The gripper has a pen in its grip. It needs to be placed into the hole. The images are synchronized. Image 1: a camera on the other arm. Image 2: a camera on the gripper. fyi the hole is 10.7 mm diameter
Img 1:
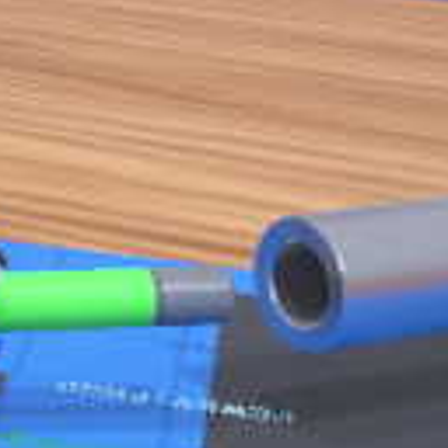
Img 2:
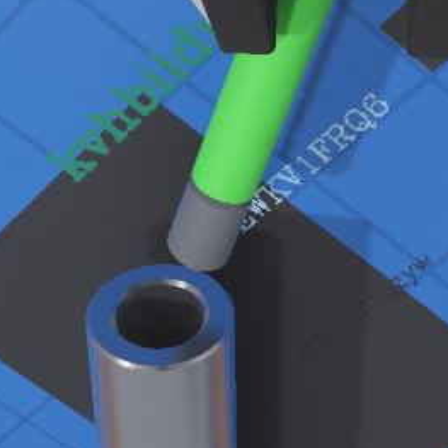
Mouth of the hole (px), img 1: (297, 283)
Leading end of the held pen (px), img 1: (229, 295)
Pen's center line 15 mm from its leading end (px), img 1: (116, 298)
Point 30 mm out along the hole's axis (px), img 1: (106, 309)
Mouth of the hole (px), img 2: (160, 312)
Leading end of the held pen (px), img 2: (195, 253)
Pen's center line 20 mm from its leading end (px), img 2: (248, 117)
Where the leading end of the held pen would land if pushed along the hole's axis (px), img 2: (197, 302)
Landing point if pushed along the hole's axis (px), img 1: (274, 288)
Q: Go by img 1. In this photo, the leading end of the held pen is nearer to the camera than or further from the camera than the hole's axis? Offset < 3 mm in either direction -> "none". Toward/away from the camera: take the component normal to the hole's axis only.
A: Further
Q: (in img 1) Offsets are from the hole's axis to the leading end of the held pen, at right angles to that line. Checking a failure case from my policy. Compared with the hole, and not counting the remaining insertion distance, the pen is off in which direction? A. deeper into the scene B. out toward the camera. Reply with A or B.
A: A
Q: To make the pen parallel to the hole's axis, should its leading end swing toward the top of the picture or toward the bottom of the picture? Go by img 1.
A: Up
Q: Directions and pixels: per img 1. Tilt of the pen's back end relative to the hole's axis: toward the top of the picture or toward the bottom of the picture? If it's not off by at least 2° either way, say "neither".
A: Up
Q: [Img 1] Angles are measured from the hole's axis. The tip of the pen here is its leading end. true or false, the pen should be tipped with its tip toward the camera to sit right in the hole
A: false
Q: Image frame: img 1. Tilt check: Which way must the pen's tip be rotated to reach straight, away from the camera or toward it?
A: The tip must be rotated 17.4° away from the camera.
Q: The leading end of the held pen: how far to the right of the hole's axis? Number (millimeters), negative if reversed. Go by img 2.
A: 4.5
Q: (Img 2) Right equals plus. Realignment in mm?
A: -4.5 mm
